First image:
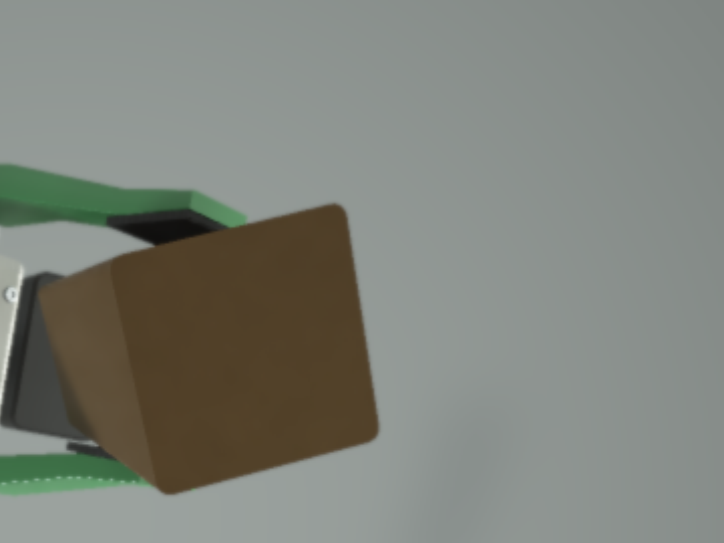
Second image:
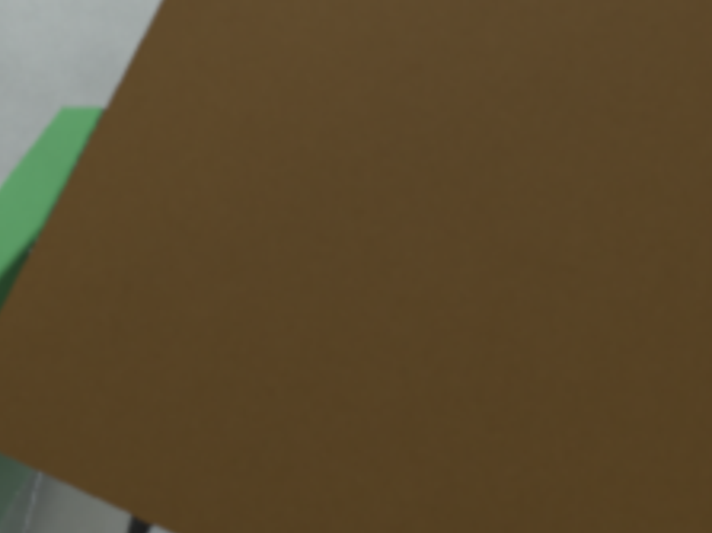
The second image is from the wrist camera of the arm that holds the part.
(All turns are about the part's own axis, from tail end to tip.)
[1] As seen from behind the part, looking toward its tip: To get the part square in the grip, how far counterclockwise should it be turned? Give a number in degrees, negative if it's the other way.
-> 24
